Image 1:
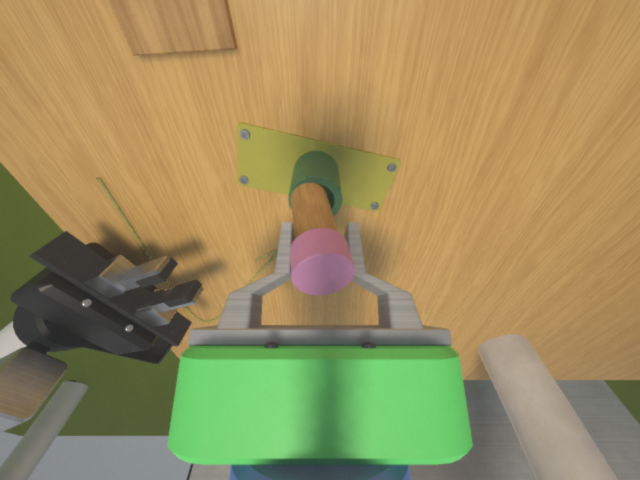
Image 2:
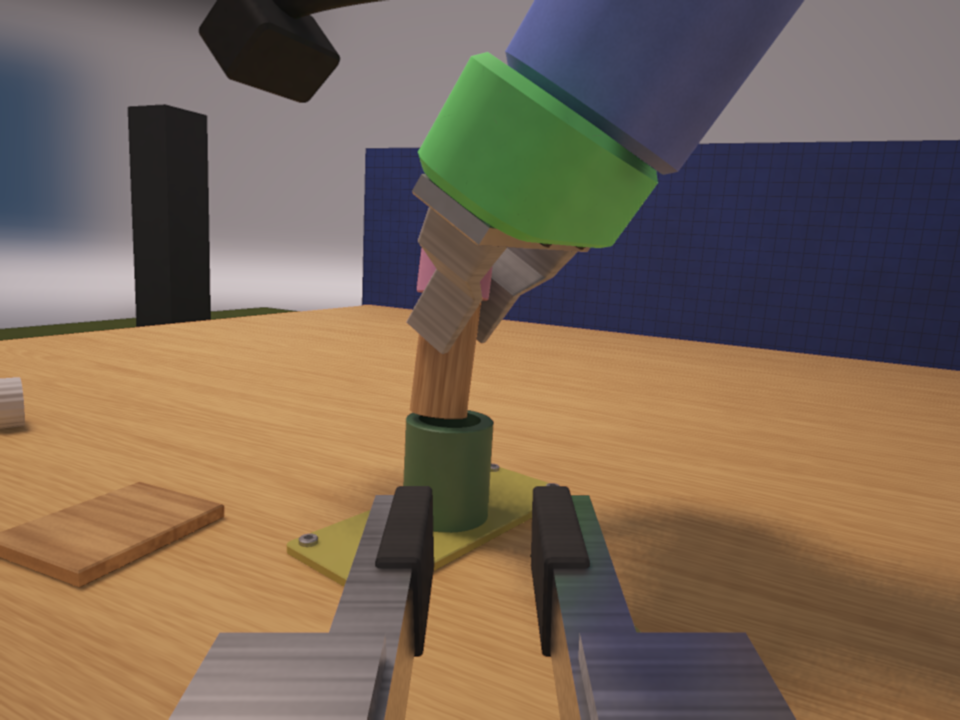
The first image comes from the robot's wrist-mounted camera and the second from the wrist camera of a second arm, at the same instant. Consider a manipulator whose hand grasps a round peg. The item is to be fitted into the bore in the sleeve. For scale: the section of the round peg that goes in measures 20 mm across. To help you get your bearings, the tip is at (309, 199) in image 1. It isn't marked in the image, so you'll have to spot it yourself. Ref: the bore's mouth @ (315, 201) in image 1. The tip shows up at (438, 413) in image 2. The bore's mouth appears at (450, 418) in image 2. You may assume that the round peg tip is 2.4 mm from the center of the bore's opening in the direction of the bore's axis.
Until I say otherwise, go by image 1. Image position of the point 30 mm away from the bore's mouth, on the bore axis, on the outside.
(314, 235)

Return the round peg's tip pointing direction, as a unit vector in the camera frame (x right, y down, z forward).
[-0.14, -0.66, 0.74]

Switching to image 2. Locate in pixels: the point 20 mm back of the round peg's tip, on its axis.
(445, 356)

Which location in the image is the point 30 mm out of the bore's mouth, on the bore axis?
(454, 334)

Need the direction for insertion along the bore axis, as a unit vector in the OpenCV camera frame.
[-0.06, 0.98, 0.18]

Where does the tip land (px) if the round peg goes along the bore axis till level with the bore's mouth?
(437, 419)

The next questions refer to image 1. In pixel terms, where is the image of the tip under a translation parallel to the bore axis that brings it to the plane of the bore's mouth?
(309, 196)

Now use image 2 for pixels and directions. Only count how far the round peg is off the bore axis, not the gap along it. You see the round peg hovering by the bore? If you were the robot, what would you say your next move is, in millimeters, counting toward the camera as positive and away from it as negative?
-1.6 mm

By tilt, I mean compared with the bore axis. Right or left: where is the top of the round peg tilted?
right

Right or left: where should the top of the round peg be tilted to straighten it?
left

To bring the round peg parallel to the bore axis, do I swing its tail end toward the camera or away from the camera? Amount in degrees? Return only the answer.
toward, 7 degrees

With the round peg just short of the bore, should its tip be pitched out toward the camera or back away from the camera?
Back away from the camera

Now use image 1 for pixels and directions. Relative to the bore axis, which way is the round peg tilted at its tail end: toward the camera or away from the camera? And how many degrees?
0 degrees
